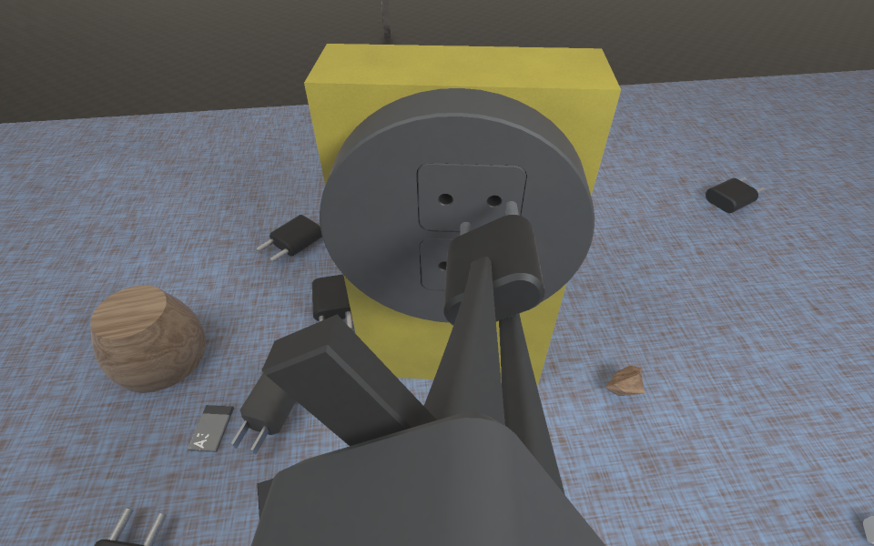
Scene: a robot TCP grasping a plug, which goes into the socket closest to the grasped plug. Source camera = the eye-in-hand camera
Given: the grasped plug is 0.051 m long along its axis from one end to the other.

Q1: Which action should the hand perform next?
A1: Swing the plug's rear end 7 degrees away from the camera, pivoting on its tip. Turn it 31 degrees clockwise, as seen from its rear end. Move the plug 7 mm left and 1 mm towards the camera. Then guide it straight in.

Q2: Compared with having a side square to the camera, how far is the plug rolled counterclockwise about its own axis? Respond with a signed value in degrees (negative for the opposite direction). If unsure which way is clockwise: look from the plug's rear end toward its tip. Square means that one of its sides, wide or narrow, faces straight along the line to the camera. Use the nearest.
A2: 24
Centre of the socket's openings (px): [469, 200]
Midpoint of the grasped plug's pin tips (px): [488, 215]
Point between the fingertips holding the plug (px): [494, 281]
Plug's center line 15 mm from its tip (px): [489, 238]
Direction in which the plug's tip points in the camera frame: [0.06, -0.62, 0.78]
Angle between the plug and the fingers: 0 degrees
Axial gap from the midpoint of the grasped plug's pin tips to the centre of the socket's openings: 8 mm
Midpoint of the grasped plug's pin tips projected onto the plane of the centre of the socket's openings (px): [487, 202]
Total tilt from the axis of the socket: 7 degrees
